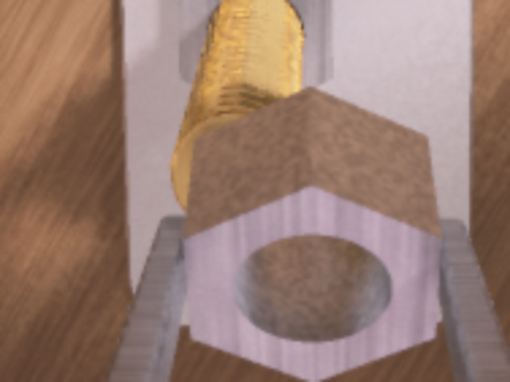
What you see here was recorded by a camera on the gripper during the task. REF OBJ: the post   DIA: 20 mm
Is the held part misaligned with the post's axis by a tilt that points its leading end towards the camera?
Yes

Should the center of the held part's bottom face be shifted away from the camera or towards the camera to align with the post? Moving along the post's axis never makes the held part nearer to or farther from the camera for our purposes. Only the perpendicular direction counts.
Away

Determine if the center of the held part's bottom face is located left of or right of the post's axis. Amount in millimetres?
11.4 mm right

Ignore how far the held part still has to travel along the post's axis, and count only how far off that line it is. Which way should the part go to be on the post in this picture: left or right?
left

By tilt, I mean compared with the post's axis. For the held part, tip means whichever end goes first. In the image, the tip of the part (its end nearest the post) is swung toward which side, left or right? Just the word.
left

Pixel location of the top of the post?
(233, 177)

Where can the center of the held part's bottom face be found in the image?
(311, 183)

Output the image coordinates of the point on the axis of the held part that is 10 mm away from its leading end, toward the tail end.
(312, 243)

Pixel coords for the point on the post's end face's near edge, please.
(238, 119)

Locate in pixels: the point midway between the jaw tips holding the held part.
(312, 237)

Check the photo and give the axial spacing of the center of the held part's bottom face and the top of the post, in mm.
9.4

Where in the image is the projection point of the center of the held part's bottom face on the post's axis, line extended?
(228, 209)

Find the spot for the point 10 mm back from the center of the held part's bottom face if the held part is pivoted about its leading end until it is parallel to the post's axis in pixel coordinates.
(311, 220)

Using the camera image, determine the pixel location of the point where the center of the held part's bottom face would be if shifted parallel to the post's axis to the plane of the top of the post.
(311, 152)
